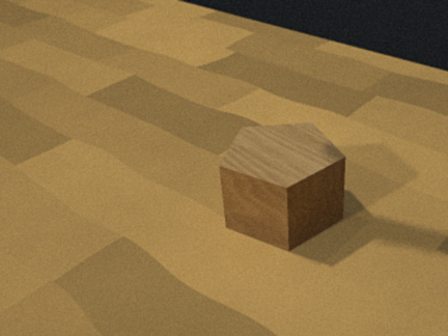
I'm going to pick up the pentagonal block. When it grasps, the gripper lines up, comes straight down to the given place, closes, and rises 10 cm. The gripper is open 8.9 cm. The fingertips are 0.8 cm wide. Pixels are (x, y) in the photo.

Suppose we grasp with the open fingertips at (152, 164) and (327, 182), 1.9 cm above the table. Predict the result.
A finger hits the pentagonal block on the way in.
